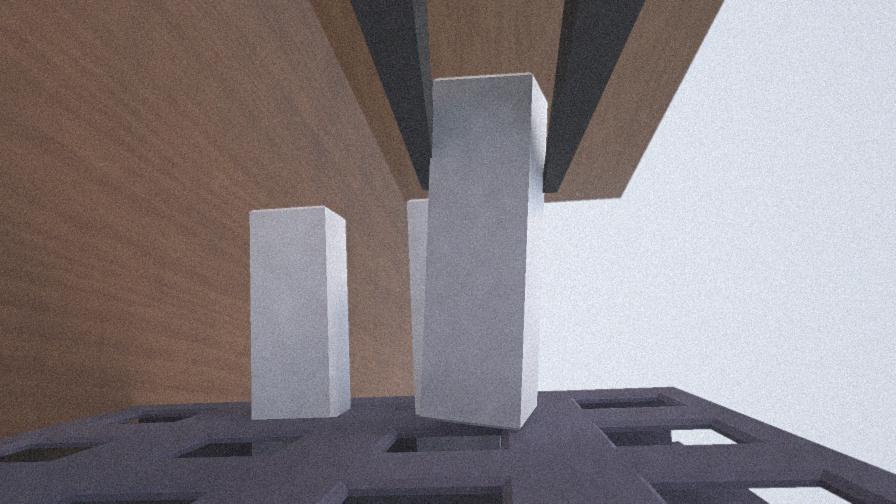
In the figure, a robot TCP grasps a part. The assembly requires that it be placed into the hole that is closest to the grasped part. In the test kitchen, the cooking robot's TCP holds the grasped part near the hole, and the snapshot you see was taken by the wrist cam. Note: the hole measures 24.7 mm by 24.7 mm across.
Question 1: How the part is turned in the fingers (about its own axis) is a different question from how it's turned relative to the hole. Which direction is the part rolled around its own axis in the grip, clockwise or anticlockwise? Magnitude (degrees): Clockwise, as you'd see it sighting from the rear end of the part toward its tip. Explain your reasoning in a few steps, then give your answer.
Across its tip, its midline runs from (438,408) to (526,418)
Square in the fingers, that would run from (436,411) to (526,416)
So it's rolled about 14° clockwise
So: 14° clockwise
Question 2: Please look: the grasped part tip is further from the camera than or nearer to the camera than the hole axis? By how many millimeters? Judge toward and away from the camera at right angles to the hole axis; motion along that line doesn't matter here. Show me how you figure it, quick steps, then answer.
Tip at (481,413), hole at (444,437)
Gap along the axis ≈ 2.6 mm
Pushed straight in, it lands at (482,424)
Its miss has a component of 10.9 px further from the camera
Scale that way ≈ 0.81 px/mm
Offset = 10.9 / 0.81 = 13.5 mm
So: 13.5 mm further
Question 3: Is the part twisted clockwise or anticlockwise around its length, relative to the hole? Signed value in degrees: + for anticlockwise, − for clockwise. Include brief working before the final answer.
Across its tip, its midline runs from (438,408) to (526,418)
Matched to the hole, that would run from (436,410) to (526,416)
So it's rolled about 12° clockwise
So: -12
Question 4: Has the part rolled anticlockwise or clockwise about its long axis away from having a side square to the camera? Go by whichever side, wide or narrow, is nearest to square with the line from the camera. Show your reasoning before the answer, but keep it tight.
Across its tip, its midline runs from (438,408) to (526,418)
Square to the camera, that would run from (436,411) to (526,416)
So it's rolled about 14° clockwise
So: Clockwise
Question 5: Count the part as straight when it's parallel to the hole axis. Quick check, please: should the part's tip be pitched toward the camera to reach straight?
Yes
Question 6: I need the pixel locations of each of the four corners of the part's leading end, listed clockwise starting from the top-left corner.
(424,419), (451,399), (533,408), (517,430)
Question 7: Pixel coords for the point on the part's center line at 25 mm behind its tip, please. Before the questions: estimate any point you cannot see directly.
(485,308)
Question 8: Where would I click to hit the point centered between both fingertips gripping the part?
(489,185)
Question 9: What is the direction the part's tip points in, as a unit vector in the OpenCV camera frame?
[-0.04, 1.00, -0.02]
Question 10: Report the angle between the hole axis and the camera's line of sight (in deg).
79
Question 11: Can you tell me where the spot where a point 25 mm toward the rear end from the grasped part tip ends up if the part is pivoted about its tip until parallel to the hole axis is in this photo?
(475,308)
